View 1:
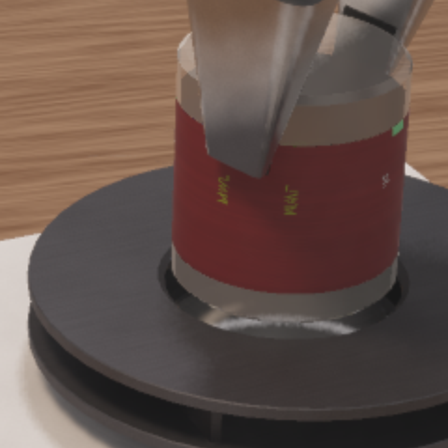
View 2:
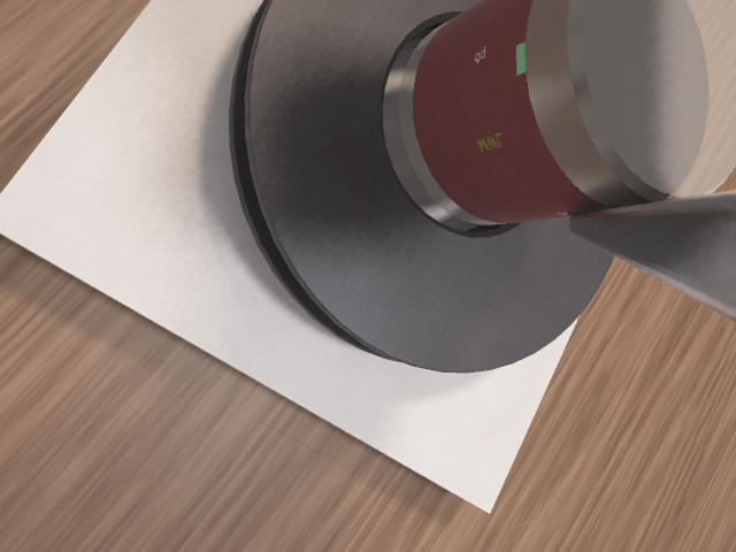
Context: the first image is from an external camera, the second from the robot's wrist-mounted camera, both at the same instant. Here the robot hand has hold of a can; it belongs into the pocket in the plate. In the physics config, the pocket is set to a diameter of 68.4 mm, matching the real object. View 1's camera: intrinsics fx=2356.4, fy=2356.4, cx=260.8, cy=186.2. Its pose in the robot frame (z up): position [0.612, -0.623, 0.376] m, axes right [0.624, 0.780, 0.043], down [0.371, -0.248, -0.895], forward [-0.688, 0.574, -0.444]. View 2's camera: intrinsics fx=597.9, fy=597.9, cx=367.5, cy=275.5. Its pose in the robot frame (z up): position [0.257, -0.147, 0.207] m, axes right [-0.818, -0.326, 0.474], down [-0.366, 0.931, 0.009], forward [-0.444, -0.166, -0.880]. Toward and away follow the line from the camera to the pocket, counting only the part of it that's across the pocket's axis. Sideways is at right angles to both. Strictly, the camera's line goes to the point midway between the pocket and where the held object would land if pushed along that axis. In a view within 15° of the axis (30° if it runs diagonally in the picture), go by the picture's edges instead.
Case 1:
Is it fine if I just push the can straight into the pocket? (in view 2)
Yes. It's lined up and straight, so slide it straight in.
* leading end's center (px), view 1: [283, 271]
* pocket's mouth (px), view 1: [283, 275]
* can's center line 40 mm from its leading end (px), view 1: [290, 144]
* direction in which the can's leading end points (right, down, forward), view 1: [-0.04, 0.90, 0.44]
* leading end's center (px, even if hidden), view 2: [480, 124]
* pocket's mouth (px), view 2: [477, 126]
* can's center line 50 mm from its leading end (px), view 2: [609, 81]
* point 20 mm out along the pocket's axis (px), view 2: [520, 111]
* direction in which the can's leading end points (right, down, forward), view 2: [-0.47, -0.01, 0.88]
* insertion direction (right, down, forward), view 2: [-0.47, -0.01, 0.88]
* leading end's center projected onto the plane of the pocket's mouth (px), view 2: [477, 125]
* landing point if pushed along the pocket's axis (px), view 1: [283, 275]
